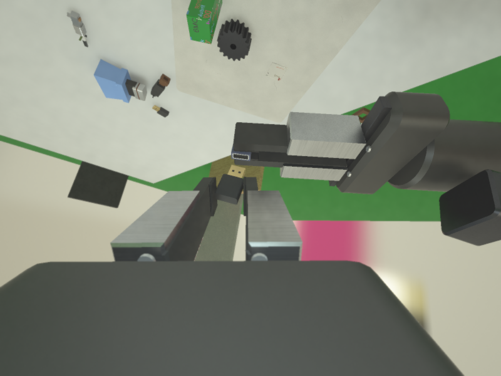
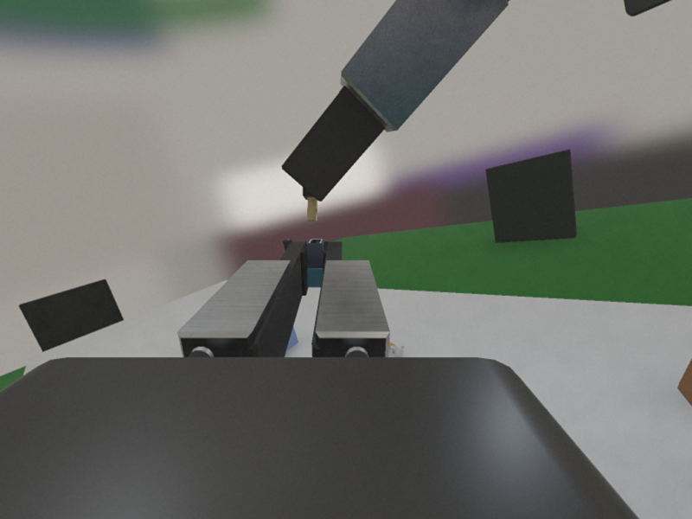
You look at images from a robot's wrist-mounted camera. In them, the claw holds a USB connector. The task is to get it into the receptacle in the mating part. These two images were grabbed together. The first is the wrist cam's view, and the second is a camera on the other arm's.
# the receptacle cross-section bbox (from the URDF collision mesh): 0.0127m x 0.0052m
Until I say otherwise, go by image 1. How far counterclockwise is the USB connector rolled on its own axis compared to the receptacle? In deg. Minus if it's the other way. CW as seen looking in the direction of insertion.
1
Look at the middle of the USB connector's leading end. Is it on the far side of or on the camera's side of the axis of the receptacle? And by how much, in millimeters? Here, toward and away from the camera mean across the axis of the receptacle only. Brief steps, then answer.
Image 1: tip at (238, 167), receptacle at (240, 156)
Image 2: tip at (312, 221), receptacle at (315, 241)
Let g be the gap along the axis, d the offset away from image 1's camera, and s the offset to the right in image 1
s ≈ 0.2 mm
In image 1 it looks 9.4 mm out along the axis: 0.78 g + 0.62 d = 9.4
In image 2 it looks -1.7 mm across the axis (right is positive): -0.98 d - 0.22 s = -1.7
Solving: g = 10.7 mm, d = 1.7 mm
=> far side, 1.7 mm
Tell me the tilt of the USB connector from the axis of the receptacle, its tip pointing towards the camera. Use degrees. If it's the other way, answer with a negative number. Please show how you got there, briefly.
If it were straight, the USB connector would be seen about 55° from end-on
It's seen about 54° from end-on
Its tail end leans 55 - 54 = 1° towards the camera, so its tip points away from the camera
=> -1
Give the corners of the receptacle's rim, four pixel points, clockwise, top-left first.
(233, 153), (248, 155), (248, 159), (233, 157)
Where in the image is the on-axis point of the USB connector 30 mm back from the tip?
(226, 197)
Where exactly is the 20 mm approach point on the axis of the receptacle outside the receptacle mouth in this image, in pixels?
(236, 176)
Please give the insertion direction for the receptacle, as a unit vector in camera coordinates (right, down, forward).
[0.14, -0.85, 0.50]
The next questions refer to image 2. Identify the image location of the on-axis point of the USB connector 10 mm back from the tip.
(312, 202)
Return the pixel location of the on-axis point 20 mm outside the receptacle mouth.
(315, 203)
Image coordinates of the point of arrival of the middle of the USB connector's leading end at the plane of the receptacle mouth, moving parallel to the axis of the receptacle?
(312, 241)
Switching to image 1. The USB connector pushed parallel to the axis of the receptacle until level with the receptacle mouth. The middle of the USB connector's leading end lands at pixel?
(240, 157)
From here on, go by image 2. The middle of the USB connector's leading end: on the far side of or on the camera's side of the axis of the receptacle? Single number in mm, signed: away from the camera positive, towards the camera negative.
0.2
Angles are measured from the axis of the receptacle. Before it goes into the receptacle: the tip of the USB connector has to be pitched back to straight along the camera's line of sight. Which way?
Away from the lens
